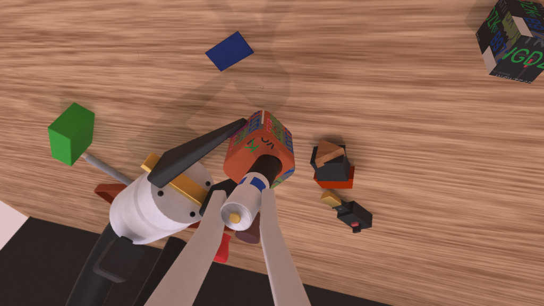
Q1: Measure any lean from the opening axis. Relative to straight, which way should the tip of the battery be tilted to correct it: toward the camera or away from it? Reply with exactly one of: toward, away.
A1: toward

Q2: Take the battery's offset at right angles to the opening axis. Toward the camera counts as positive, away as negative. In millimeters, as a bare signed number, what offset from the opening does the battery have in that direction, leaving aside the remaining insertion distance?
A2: 5.2

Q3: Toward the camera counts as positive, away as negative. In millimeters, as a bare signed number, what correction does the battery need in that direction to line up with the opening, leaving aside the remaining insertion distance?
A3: -5.2

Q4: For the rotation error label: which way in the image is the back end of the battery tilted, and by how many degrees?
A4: Left, 14°

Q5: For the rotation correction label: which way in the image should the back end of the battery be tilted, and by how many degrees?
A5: Right, 14°
